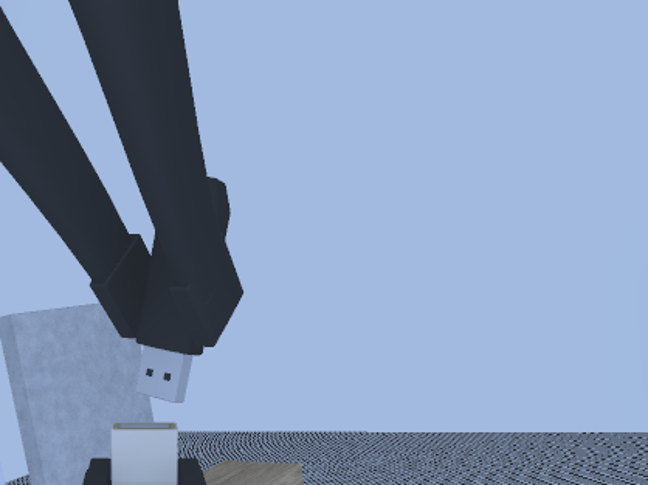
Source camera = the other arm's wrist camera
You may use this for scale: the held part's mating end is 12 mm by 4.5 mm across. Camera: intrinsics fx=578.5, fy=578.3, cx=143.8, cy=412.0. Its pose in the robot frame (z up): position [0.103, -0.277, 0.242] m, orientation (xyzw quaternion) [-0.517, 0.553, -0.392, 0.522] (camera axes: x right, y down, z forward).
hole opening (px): (144, 425)
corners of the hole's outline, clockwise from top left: (118, 423), (169, 423), (170, 428), (117, 428)
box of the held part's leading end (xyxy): [134, 392, 184, 403]
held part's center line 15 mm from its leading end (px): (170, 337)
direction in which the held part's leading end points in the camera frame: [-0.18, 0.97, 0.16]
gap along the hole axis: 6.3 mm
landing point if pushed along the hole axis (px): (159, 422)
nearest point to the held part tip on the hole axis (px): (144, 400)

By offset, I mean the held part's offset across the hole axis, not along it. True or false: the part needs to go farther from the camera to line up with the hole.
False

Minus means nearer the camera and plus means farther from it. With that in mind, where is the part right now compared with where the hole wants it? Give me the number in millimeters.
+4.2 mm

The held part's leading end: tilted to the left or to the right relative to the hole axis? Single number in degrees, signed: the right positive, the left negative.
-10

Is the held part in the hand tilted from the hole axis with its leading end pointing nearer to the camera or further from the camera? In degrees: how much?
1 degree nearer

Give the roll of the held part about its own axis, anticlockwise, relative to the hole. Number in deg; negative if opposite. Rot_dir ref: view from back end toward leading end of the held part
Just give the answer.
-36

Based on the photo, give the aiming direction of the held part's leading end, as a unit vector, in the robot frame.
[-0.01, 0.35, -0.94]

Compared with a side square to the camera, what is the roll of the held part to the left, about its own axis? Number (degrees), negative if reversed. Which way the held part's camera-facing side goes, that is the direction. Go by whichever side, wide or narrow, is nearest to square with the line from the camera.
33

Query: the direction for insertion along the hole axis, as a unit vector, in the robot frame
[0.02, 0.17, -0.98]

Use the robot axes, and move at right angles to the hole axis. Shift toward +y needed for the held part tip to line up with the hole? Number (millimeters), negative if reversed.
3.3
